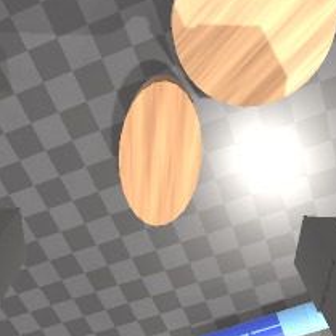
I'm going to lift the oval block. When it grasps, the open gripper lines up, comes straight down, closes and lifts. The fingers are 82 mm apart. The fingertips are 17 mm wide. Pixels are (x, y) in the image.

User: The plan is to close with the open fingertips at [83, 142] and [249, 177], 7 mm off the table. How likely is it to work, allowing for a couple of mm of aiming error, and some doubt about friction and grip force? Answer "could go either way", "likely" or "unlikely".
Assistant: likely
